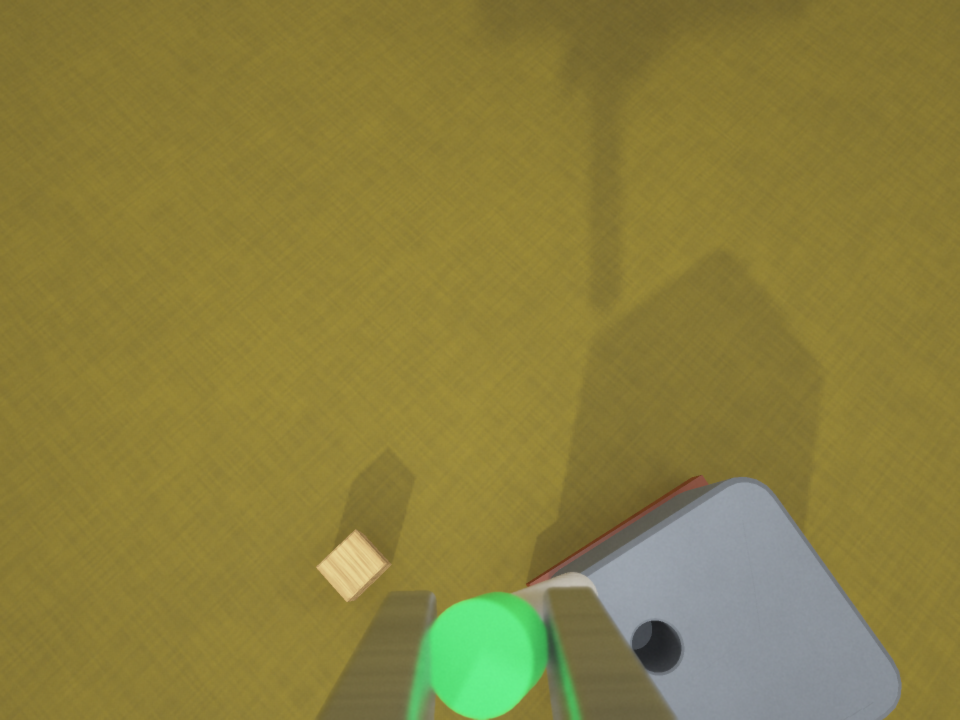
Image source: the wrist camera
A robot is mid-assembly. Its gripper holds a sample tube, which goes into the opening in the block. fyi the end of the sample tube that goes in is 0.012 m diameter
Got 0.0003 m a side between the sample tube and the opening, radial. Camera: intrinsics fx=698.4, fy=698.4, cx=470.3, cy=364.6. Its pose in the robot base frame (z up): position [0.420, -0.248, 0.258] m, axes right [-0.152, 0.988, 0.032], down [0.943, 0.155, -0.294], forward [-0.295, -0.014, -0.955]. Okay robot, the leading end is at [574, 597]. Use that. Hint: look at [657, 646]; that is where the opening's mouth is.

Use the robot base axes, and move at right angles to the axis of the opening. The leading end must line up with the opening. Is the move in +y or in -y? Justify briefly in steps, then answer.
Move right ≈ 21.5 mm, along [-0.15, 0.99, 0.09]
Move down in the image ≈ 12.7 mm, along [0.99, 0.15, -0.05]
y: 21.5 × 0.99 + 12.7 × 0.15 = 23.2 mm
So: +y
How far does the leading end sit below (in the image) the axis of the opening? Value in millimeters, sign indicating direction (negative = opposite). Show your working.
Leading end at [574, 597], opening at [657, 646]
Gap along the axis ≈ 11.4 mm
Pushed straight in, it lands at [570, 593]
Its miss has a component of 52.2 px up in the image
Scale that way ≈ 4.11 px/mm
Offset = 52.2 / 4.11 = 12.7 mm
So: -12.7
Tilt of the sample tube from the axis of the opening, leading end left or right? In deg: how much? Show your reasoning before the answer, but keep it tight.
Leading end at [574, 597]
50 mm back along its center line: [534, 622]
If it were straight, that would be at [599, 620]
The difference has a component of 64.5 px left
At about 5.68 px/mm, that's 64.5 / 5.68 = 11.4 mm
Its tail end leans asin(11.4 / 50) = 13° that way, so its leading end points right
So: Right, 13 deg
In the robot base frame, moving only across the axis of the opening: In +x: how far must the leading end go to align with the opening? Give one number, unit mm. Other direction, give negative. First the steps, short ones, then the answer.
Move right ≈ 21.5 mm, along [-0.15, 0.99, 0.09]
Move down in the image ≈ 12.7 mm, along [0.99, 0.15, -0.05]
x: 21.5 × -0.15 + 12.7 × 0.99 = 9.3 mm
So: 9.3
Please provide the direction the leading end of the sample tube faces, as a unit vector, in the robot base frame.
[-0.11, 0.30, -0.95]
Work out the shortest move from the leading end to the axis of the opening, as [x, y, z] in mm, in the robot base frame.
[9.3, 23.2, 1.2]
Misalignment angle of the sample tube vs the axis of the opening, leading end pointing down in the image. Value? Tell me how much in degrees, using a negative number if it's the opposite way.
-1
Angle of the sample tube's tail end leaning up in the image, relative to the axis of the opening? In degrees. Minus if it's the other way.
-1
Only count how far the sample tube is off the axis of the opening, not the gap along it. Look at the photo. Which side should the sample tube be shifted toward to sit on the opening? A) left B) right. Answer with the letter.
B
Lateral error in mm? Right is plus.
-21.5 mm
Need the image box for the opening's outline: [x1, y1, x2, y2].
[632, 620, 681, 672]
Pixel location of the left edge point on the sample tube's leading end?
[552, 596]
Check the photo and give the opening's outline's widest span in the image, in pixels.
53 px
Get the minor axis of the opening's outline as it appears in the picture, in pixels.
48 px
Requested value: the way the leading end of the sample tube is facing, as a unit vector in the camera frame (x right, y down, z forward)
[0.28, 0.22, 0.93]
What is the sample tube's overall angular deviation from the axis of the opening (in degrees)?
13 deg
